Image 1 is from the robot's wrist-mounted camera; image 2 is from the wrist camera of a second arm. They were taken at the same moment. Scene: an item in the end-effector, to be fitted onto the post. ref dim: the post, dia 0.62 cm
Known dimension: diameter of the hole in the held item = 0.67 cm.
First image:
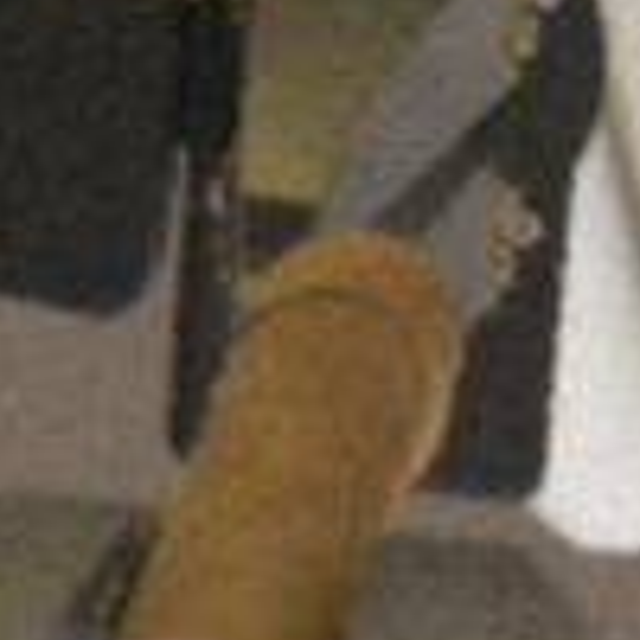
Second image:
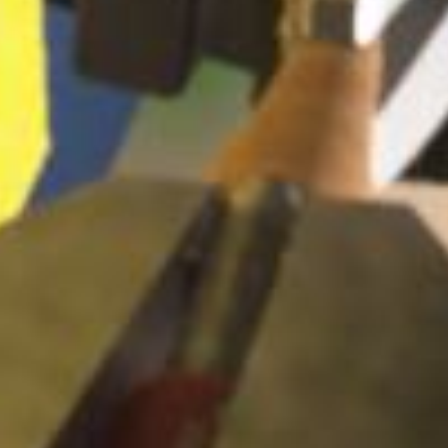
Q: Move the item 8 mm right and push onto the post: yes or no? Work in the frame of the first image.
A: No. That move goes the wrong way. Shift the item 8 mm left. Then push it straight on.
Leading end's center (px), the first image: [357, 329]
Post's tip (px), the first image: [261, 316]
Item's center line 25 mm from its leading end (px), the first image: [321, 417]
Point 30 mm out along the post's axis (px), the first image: [208, 416]
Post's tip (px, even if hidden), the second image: [269, 202]
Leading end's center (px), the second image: [263, 277]
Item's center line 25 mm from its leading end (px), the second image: [296, 180]
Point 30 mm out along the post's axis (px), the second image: [303, 102]
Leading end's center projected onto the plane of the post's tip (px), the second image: [261, 285]
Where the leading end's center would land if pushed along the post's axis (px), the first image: [359, 324]
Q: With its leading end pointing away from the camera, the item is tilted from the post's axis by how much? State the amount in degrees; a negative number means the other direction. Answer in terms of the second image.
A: 1.2
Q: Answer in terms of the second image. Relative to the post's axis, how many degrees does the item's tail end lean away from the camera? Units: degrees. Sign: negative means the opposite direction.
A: -1.2
